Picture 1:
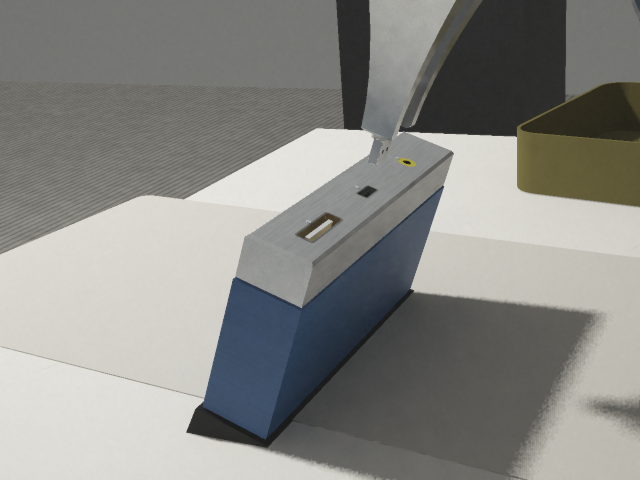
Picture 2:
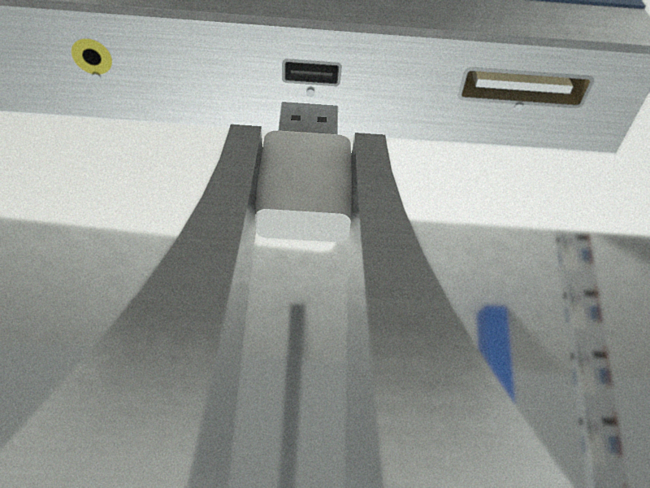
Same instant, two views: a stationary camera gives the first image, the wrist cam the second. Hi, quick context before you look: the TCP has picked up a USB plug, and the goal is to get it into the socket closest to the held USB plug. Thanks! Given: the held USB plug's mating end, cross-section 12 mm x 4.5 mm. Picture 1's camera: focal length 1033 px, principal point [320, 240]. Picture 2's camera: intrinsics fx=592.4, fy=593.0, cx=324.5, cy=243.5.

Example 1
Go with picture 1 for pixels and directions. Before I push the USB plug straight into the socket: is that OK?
Yes. It's lined up and straight, so slide it straight in.
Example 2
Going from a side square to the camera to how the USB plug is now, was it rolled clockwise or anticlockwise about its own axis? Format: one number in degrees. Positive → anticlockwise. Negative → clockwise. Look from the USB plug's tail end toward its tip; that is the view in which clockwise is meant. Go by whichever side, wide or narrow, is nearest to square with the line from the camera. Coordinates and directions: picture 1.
-17
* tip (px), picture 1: [376, 160]
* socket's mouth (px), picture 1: [367, 191]
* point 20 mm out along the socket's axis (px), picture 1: [379, 151]
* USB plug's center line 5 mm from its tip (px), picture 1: [379, 150]
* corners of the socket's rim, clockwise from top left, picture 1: [357, 193], [367, 185], [377, 189], [366, 197]
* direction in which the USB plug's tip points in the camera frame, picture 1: [-0.24, 0.86, 0.45]
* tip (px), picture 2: [309, 111]
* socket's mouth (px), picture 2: [311, 72]
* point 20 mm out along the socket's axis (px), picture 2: [308, 124]
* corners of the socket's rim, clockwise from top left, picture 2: [285, 61], [339, 65], [337, 84], [284, 80]
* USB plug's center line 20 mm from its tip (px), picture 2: [305, 172]
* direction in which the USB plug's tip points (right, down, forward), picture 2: [0.02, -0.73, 0.68]
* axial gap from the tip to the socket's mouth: 15.7 mm
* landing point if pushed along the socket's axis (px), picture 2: [311, 72]
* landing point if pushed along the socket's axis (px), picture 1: [367, 191]
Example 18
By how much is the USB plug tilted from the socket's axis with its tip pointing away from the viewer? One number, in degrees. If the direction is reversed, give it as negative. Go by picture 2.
0
